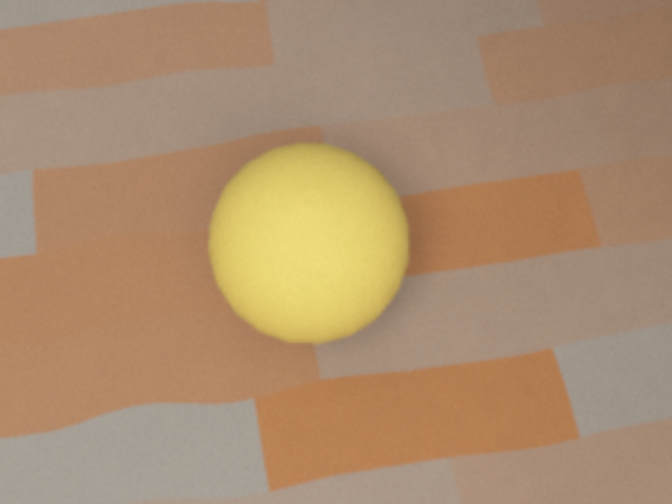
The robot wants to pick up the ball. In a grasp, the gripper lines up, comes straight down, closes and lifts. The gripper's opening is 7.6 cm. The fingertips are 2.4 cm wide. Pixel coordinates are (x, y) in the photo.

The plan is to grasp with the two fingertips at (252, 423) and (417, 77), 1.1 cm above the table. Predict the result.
It's held firmly, and lifts cleanly.
